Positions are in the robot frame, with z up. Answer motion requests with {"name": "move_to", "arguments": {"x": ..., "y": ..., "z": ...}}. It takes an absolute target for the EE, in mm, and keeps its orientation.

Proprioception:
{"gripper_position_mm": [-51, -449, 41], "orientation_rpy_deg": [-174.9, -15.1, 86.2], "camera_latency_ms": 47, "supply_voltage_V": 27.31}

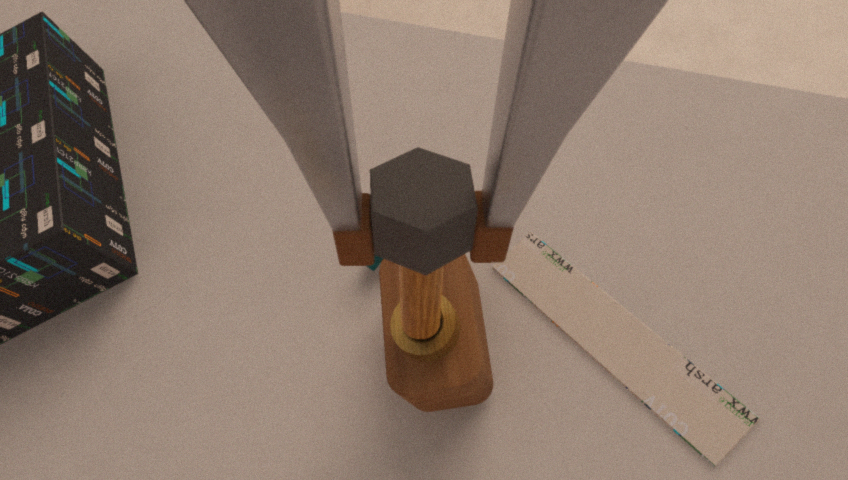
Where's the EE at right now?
[-51, -449, 41]
